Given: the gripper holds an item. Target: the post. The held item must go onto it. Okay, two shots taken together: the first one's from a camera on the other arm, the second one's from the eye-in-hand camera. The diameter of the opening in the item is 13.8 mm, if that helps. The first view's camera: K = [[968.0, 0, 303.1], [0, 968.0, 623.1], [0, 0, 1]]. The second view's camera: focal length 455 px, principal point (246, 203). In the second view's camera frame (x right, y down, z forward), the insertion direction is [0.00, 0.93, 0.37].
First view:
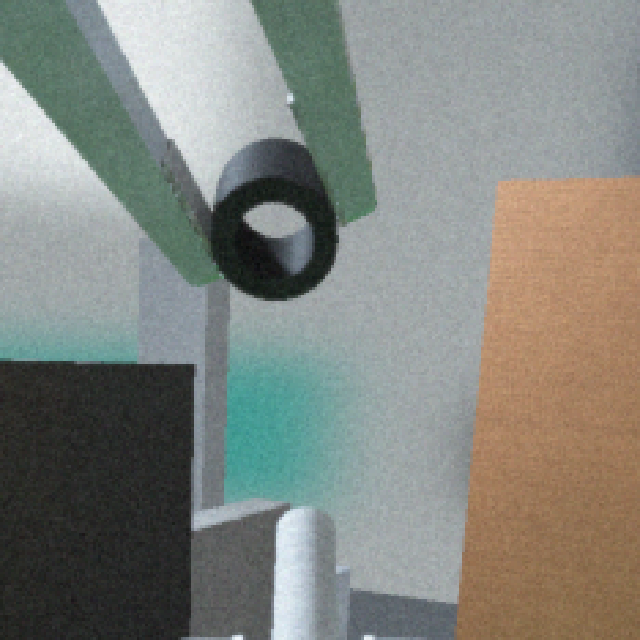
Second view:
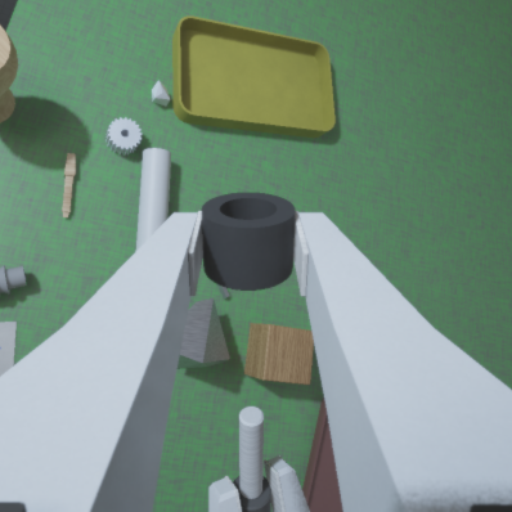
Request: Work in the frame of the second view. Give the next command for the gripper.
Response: Move the item 12 mm farther from the camera. Then slide it straight on.

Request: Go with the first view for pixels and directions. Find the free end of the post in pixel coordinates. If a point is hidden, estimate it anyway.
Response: (306, 526)

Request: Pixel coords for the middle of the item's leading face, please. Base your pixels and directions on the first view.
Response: (274, 242)

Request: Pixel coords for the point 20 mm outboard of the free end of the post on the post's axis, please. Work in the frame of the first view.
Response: (307, 439)

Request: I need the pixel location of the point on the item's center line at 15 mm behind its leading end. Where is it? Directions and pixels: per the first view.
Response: (276, 204)

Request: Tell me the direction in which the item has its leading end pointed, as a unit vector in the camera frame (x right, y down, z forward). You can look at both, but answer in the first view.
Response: [-0.01, 0.74, -0.68]

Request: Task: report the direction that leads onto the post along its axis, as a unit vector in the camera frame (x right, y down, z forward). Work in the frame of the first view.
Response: [-0.01, 0.73, -0.68]

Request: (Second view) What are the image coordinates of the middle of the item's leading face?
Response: (248, 267)

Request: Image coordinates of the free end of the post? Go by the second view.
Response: (251, 414)

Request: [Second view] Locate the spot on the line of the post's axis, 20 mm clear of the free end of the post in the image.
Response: (251, 365)

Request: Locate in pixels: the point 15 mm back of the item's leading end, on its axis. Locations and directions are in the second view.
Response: (248, 212)

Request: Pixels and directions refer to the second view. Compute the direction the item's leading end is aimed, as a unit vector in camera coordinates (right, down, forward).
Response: [0.00, 0.93, 0.37]

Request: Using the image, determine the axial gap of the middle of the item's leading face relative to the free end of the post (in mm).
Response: 62 mm

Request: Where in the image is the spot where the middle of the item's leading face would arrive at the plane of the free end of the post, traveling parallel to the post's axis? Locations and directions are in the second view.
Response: (247, 447)

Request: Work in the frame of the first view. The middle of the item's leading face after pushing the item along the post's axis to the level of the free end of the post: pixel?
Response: (259, 464)
